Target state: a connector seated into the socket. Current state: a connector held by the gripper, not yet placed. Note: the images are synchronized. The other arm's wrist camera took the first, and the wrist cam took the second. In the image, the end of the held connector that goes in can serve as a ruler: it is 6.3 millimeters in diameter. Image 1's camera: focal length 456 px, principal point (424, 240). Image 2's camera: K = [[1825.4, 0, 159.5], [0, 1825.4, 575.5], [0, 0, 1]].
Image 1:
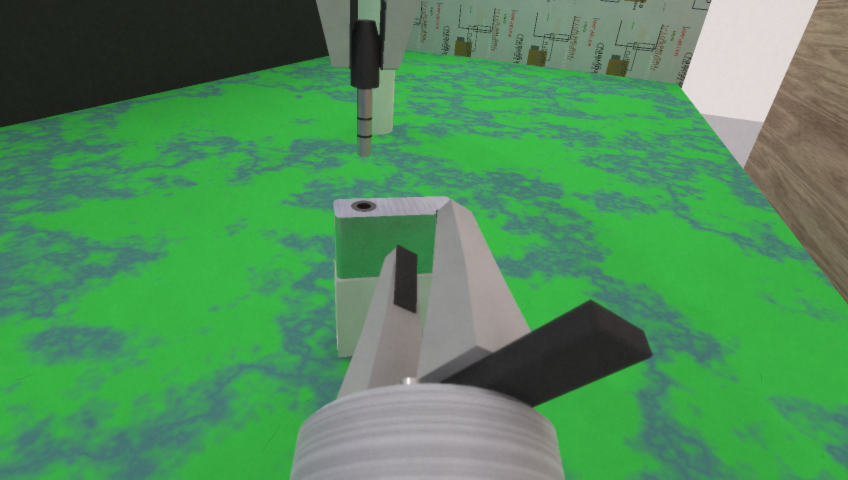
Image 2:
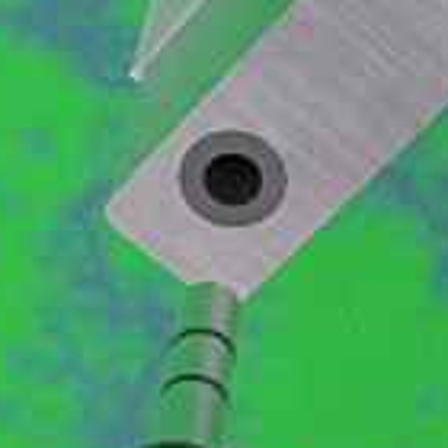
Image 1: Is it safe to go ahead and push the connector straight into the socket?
Yes. It's lined up and straight, so push it straight in.
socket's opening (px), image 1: (363, 206)
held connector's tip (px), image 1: (364, 155)
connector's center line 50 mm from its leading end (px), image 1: (365, 31)
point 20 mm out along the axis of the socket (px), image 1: (364, 165)
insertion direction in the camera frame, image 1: [-0.07, 0.87, 0.50]
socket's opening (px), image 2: (232, 179)
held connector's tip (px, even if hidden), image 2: (210, 303)
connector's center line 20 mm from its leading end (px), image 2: (190, 425)
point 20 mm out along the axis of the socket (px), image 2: (215, 278)
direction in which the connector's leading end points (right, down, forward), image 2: [0.11, -0.66, 0.74]
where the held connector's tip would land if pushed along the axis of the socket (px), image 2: (232, 179)
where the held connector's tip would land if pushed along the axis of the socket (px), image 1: (363, 206)
